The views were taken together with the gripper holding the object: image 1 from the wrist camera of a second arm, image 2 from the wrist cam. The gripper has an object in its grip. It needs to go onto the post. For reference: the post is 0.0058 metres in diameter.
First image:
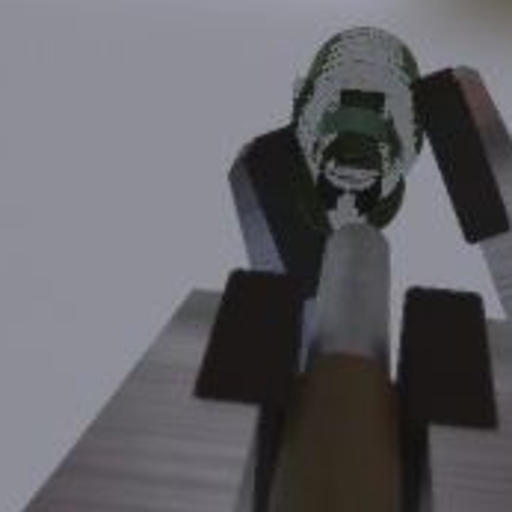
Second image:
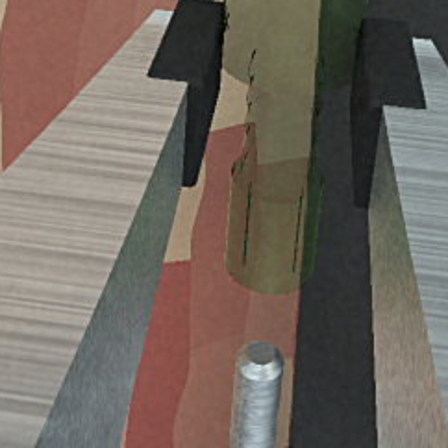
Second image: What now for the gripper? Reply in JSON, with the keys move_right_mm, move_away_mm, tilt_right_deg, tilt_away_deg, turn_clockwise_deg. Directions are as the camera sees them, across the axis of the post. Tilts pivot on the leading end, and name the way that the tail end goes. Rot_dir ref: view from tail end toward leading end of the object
{"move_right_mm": 0.0, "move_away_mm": -3.5, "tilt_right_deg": 0, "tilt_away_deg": 0, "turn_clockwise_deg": 0}
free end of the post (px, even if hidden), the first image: (358, 251)
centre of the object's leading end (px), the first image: (349, 186)
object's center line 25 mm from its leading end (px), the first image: (356, 133)
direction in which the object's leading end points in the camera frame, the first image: [-0.10, 0.20, -0.98]
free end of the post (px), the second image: (260, 352)
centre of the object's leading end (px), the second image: (269, 263)
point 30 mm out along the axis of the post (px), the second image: (281, 136)
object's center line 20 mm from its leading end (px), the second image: (282, 118)
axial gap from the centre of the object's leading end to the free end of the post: 10 mm
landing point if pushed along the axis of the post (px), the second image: (262, 329)
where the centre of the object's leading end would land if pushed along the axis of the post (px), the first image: (345, 214)
